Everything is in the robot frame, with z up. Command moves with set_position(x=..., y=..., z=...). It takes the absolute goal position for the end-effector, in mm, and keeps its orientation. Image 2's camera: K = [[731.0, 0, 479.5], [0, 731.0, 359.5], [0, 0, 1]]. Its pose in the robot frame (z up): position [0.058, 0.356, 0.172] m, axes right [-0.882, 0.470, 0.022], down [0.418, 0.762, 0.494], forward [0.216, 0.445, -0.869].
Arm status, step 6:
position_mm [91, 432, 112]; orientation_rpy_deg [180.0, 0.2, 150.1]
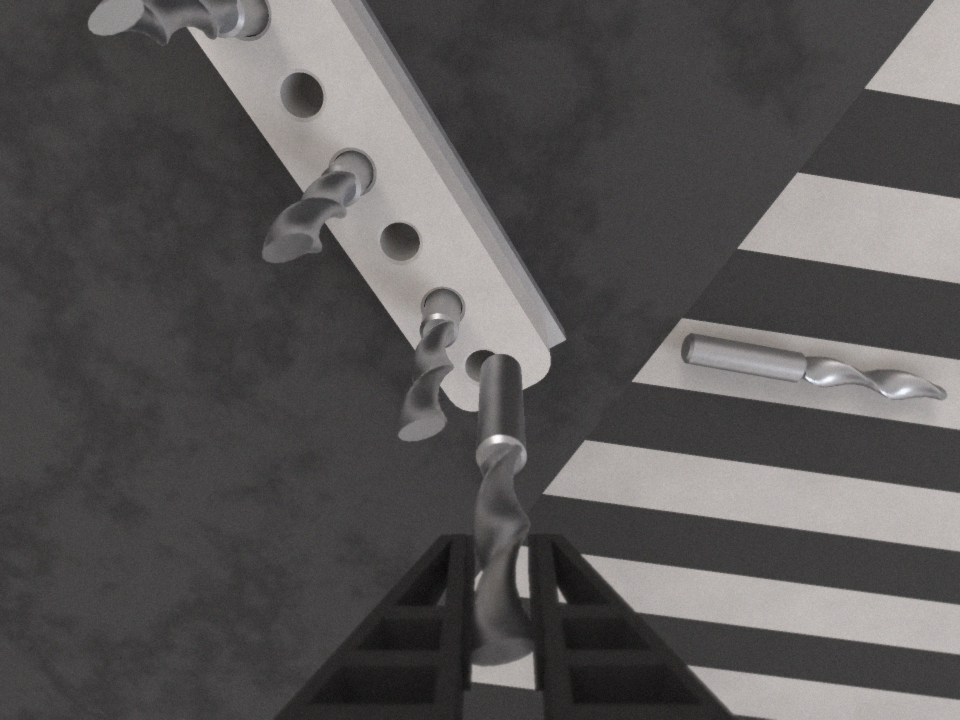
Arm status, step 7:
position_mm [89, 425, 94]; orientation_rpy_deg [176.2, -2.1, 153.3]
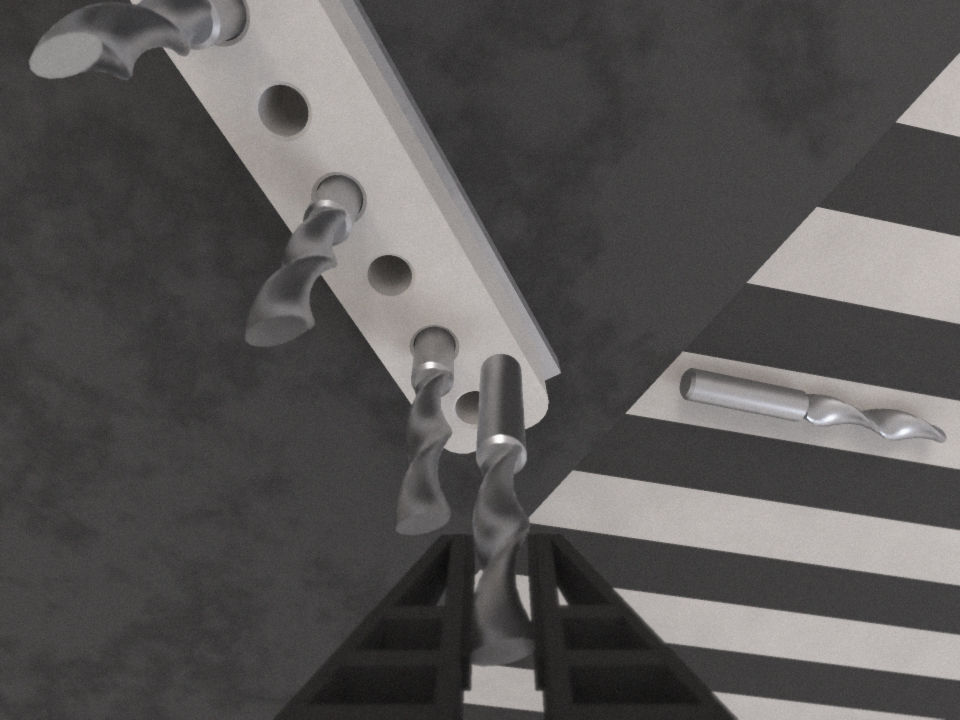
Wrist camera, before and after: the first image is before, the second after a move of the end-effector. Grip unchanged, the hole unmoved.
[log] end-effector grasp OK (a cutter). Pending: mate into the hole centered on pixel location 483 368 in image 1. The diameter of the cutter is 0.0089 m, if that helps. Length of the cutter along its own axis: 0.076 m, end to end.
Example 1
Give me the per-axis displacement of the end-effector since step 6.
[-2, -7, -18]
